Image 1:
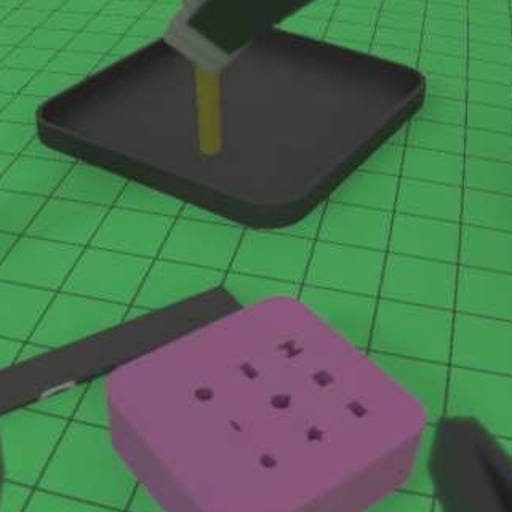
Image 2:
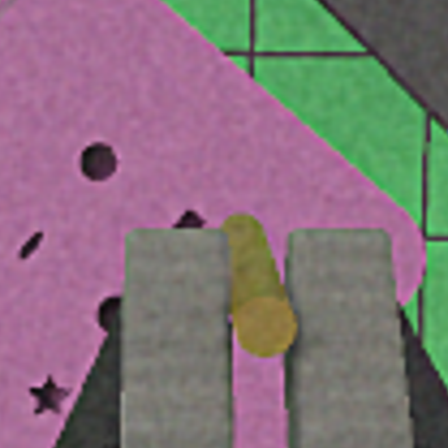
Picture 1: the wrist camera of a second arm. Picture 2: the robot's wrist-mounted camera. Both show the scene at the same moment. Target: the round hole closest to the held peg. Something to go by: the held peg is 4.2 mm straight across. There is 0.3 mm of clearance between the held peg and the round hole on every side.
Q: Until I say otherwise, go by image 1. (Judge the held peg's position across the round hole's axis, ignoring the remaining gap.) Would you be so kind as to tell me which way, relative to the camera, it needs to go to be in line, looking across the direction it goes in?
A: Toward the camera
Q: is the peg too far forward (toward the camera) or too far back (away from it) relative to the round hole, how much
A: too far back, 1.3 mm
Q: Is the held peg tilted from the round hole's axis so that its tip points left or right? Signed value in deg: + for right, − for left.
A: 1.7
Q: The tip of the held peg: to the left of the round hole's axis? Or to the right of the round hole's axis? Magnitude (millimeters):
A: right, 1.3 mm
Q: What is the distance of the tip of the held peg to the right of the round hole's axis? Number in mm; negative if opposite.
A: 1.3
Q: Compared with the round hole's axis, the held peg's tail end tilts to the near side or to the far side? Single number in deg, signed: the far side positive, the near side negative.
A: -11.2
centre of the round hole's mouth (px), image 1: (204, 393)
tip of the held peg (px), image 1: (210, 147)
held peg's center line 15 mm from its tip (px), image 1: (208, 90)
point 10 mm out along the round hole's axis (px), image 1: (204, 365)
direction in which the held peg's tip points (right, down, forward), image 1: [0.07, 0.64, 0.77]
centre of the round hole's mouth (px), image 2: (98, 162)
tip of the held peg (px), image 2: (241, 236)
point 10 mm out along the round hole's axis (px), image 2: (111, 169)
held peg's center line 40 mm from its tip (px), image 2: (262, 315)
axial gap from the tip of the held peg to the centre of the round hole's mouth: 71.5 mm
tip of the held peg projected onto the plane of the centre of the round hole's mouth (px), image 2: (110, 169)
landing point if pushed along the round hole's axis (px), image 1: (209, 389)
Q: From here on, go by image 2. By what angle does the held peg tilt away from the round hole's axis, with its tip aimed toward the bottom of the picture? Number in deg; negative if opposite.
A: -1.1
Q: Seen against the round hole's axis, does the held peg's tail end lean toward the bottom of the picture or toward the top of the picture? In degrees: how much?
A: down, 1.1 degrees
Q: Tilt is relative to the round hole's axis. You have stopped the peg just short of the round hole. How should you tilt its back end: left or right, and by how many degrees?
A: Right, 11.3°
